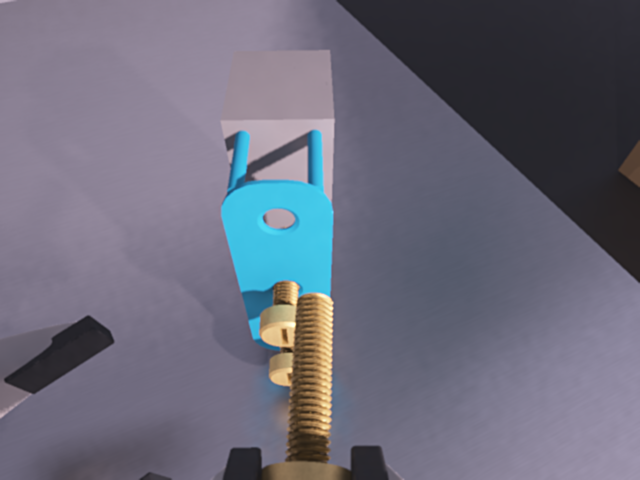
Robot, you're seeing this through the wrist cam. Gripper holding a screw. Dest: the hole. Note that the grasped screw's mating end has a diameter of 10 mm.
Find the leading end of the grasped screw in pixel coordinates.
(314, 301)
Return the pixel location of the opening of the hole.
(278, 221)
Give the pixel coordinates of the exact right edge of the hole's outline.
(295, 222)
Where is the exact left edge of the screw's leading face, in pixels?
(296, 300)
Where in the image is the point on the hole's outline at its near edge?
(278, 210)
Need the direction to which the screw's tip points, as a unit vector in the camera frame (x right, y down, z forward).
[0.03, -0.79, 0.62]
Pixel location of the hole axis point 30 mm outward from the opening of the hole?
(274, 300)
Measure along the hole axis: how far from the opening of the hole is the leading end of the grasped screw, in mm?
34 mm
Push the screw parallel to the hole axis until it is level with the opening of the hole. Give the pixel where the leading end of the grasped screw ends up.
(313, 207)
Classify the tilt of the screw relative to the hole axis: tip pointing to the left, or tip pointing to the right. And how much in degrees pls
3° right
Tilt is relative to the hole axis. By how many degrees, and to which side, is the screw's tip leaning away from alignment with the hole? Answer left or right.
3 degrees, right
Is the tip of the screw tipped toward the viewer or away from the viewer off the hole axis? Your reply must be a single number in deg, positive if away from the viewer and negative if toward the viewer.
0
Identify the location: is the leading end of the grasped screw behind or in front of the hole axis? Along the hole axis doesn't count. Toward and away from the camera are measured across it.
In front
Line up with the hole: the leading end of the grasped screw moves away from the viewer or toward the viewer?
Away
